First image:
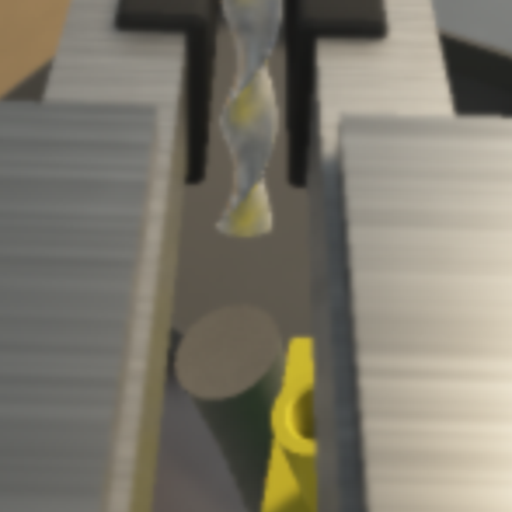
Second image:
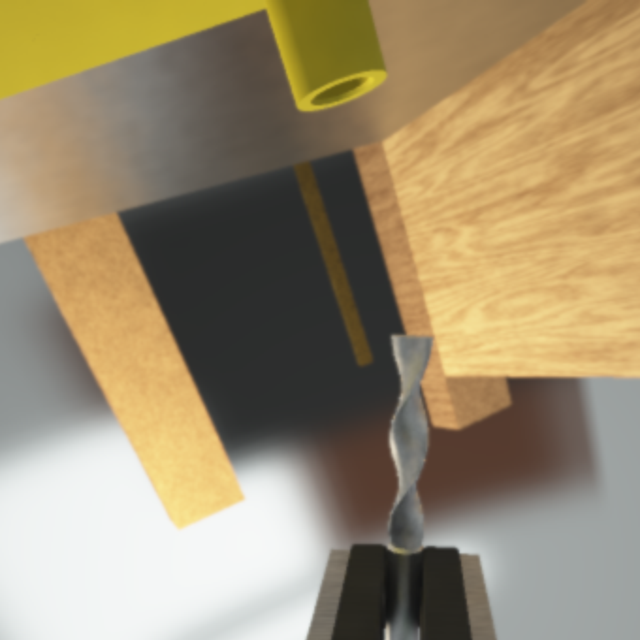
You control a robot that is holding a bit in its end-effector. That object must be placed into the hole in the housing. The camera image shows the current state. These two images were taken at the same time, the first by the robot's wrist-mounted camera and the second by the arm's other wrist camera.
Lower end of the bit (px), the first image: [244, 227]
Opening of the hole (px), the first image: [317, 410]
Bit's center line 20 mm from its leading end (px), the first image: [248, 106]
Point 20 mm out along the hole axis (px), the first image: [276, 314]
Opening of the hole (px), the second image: [342, 91]
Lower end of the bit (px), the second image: [412, 336]
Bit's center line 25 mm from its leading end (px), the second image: [407, 478]
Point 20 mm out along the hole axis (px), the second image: [385, 243]
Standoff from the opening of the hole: 34 mm
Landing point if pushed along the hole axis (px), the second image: [343, 94]
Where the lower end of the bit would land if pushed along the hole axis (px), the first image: [316, 399]
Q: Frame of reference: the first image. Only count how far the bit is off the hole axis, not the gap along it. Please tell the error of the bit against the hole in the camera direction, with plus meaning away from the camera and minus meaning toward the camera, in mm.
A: +2 mm
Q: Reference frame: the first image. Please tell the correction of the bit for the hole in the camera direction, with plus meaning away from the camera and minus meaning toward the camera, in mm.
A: -2 mm
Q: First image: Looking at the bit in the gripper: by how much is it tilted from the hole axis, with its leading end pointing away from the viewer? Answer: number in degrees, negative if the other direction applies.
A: 6.3
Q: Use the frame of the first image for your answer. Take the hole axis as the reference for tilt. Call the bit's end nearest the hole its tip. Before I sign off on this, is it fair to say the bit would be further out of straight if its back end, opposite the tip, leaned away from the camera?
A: No
